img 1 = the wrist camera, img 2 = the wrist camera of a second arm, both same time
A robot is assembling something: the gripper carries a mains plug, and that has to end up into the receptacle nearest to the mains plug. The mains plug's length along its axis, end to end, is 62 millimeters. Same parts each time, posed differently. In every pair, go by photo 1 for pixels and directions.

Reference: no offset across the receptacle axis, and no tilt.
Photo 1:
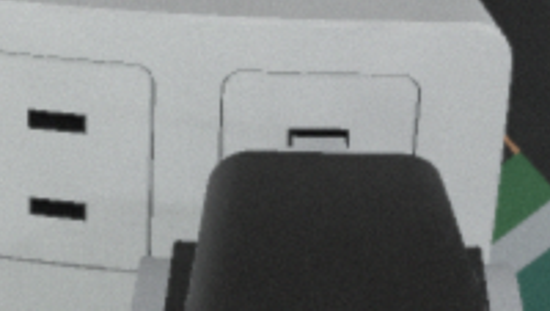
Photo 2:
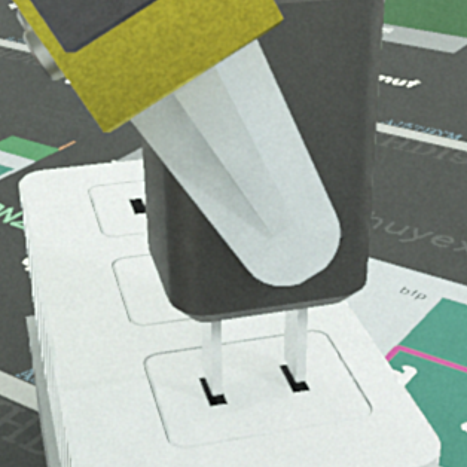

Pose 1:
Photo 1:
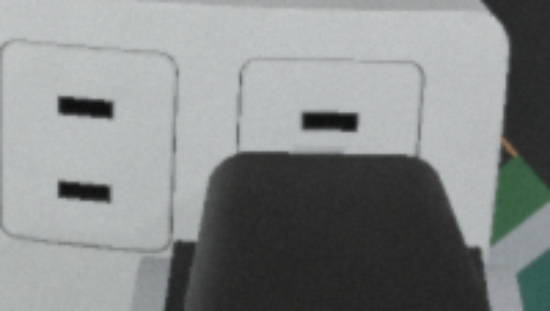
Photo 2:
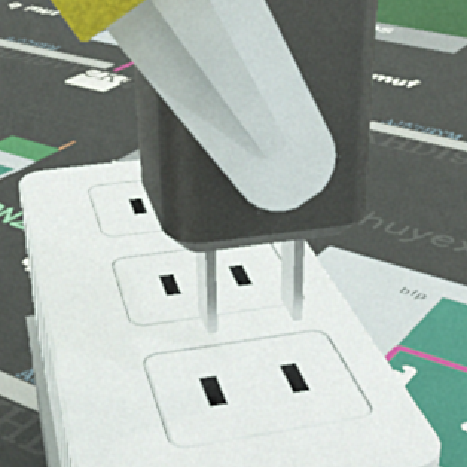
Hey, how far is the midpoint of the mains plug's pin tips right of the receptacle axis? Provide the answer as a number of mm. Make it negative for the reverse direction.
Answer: -2

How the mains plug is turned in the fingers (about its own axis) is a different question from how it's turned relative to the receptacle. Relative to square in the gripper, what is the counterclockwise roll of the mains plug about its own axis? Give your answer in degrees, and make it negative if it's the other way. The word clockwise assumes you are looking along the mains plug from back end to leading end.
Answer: 0

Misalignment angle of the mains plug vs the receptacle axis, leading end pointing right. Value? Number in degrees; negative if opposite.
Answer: 0

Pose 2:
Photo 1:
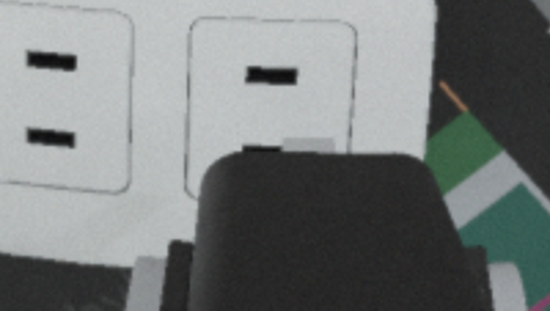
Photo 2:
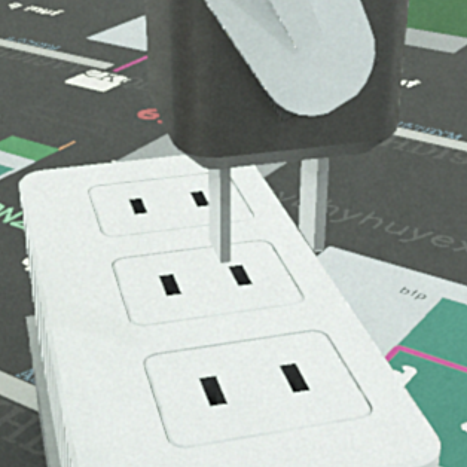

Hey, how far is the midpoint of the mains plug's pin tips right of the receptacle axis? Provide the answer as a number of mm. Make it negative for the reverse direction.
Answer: +5

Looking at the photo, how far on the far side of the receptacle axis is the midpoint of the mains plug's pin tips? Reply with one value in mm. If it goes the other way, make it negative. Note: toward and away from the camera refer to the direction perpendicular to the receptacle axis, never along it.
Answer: 0

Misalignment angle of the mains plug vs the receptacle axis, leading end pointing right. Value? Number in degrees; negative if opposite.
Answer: -2
